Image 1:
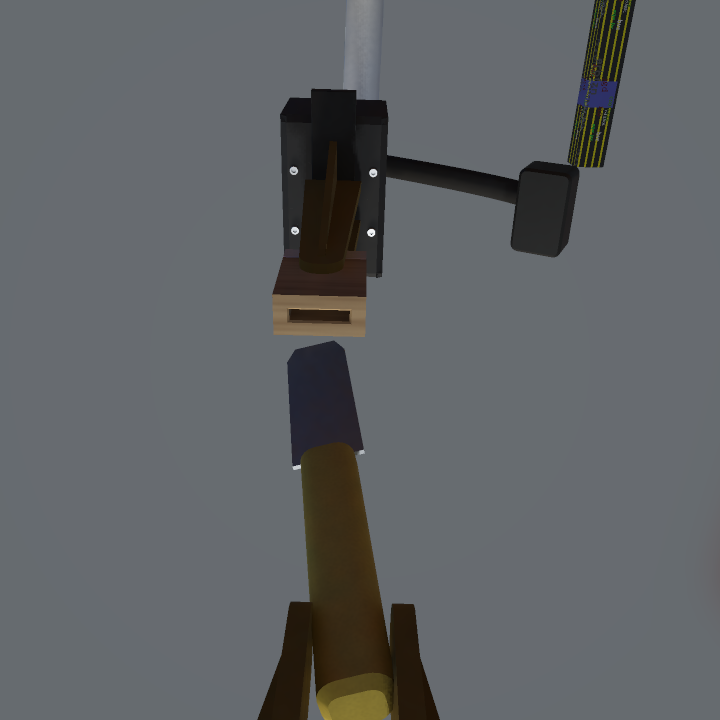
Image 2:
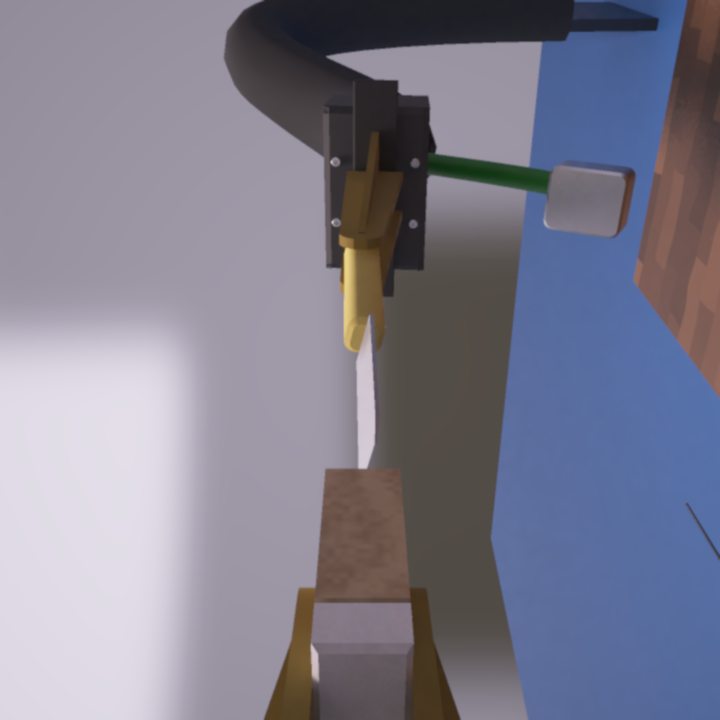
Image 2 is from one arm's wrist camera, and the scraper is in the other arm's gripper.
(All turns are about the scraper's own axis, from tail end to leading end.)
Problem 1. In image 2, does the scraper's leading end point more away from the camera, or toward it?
toward

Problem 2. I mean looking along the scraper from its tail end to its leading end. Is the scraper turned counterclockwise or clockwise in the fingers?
counterclockwise
